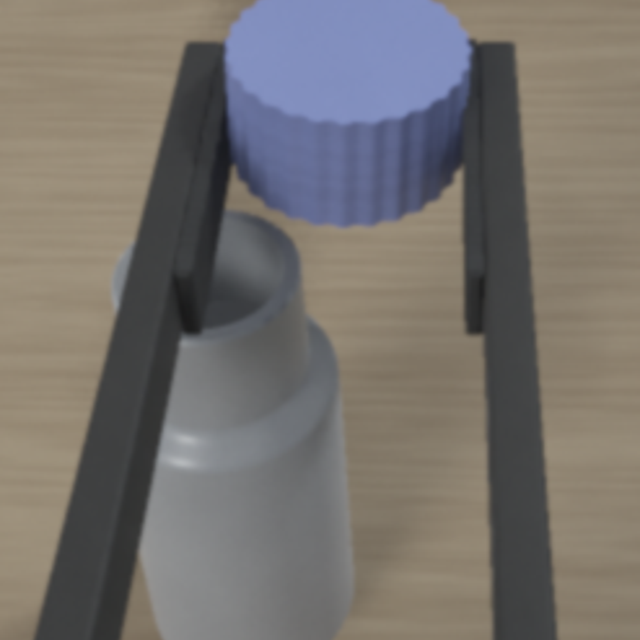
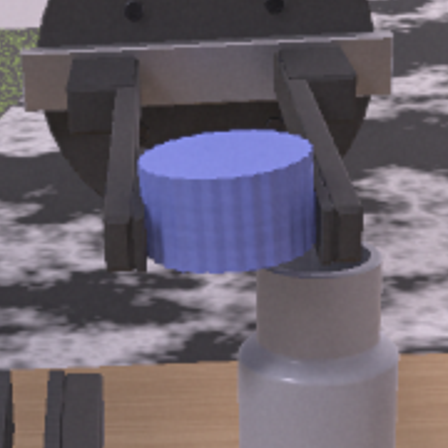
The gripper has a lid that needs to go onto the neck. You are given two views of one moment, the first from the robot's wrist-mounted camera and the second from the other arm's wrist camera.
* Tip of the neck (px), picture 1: [206, 271]
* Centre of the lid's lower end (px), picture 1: [347, 147]
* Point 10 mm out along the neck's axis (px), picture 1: [197, 210]
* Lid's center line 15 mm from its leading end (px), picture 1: [348, 51]
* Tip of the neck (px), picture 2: [318, 254]
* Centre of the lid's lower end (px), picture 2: [231, 243]
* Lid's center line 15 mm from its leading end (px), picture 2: [224, 158]
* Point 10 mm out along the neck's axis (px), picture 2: [319, 201]
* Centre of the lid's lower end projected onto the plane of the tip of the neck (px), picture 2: [231, 285]
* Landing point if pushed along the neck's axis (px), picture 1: [350, 192]
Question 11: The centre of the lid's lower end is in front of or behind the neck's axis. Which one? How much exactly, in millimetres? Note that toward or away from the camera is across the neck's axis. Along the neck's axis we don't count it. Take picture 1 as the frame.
Behind, 11.2 mm
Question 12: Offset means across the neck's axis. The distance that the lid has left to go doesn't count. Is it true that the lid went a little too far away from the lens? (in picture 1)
Yes
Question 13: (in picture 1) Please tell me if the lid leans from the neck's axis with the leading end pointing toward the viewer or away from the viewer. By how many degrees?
Away, 1 degree
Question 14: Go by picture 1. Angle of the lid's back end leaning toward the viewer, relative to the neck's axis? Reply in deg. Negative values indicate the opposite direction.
1
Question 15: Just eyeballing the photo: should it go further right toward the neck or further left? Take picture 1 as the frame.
It should go further left.
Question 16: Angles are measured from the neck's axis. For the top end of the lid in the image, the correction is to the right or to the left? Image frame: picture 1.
left
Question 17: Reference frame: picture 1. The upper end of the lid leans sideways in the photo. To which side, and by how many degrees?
Right, 3°
